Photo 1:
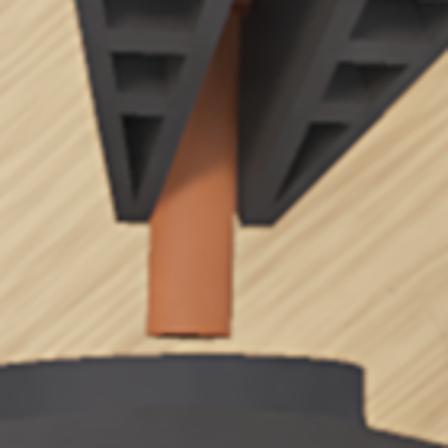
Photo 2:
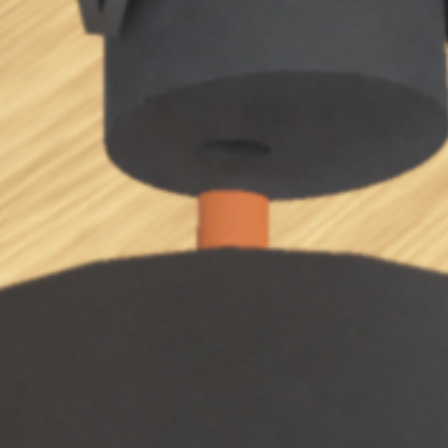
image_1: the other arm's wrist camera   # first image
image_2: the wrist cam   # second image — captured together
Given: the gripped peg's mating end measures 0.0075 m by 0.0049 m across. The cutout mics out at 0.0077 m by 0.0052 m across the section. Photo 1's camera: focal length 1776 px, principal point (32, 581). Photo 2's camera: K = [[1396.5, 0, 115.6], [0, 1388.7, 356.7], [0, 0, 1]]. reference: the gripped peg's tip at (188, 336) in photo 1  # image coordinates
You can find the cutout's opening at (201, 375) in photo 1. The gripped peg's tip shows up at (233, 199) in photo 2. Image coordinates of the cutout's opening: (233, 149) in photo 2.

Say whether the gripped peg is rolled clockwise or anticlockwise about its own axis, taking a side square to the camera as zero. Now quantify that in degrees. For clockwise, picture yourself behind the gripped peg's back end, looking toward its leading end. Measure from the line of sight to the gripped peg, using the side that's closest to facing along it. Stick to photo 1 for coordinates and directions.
1.2 degrees anticlockwise
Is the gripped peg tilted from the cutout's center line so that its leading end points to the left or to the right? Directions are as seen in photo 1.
Left
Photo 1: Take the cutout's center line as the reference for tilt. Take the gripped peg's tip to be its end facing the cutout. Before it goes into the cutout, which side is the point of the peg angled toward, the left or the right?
It's angled toward the left.
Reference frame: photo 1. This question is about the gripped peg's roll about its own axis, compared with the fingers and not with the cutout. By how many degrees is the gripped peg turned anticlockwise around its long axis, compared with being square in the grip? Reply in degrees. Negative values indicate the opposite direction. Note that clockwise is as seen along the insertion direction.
-14.4
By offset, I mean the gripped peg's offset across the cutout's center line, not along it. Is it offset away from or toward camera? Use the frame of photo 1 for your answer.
Away
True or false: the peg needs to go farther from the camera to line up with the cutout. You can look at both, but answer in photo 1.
False
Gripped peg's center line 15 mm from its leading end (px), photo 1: (193, 163)
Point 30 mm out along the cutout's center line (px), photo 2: (242, 441)
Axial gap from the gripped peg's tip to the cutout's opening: 3.8 mm
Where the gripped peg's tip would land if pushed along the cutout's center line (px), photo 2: (232, 165)
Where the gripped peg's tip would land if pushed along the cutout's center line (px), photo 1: (189, 380)
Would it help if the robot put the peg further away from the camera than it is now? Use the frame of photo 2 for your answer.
No
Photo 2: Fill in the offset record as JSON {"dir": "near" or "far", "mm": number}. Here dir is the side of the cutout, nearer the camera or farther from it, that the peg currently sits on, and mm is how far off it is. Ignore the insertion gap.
{"dir": "far", "mm": 4.4}
